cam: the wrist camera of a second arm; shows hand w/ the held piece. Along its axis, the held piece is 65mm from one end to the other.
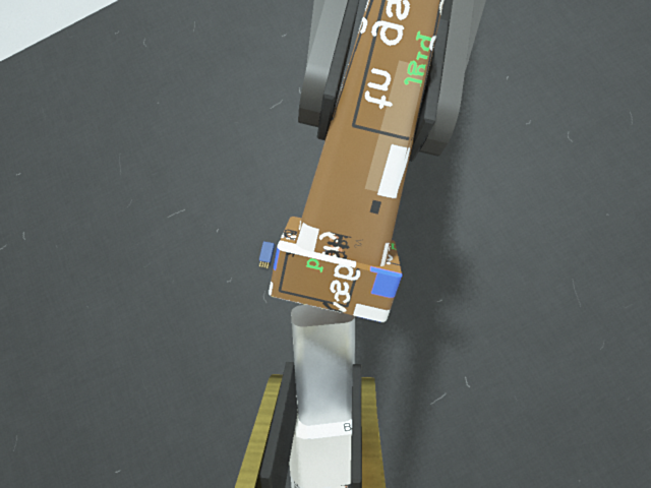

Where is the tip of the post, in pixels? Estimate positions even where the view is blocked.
(322, 313)

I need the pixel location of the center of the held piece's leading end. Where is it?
(330, 287)

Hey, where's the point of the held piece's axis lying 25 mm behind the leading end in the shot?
(354, 194)

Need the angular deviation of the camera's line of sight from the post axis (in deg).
54 degrees

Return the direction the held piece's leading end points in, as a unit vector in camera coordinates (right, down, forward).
[-0.22, 0.89, 0.41]

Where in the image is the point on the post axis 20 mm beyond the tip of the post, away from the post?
(320, 244)

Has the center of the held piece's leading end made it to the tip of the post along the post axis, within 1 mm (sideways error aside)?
No

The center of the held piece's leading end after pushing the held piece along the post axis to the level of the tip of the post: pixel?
(330, 312)

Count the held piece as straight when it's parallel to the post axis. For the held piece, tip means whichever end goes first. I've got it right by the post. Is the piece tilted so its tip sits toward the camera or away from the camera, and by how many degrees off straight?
Tip toward the camera, 2°

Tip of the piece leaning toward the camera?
Yes

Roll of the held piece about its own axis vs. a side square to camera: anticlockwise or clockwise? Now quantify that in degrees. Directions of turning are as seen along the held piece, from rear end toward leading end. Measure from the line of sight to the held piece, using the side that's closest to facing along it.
Anticlockwise, 4 degrees

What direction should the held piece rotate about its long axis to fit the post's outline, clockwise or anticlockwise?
Anticlockwise

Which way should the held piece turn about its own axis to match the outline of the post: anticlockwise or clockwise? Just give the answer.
Anticlockwise

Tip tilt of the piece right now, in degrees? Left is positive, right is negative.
+14°

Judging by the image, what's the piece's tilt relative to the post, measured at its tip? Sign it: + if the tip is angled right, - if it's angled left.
-14°

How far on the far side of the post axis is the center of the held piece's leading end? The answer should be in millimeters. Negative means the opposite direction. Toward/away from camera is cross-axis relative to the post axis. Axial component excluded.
0.7

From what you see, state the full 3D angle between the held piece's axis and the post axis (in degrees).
14 degrees
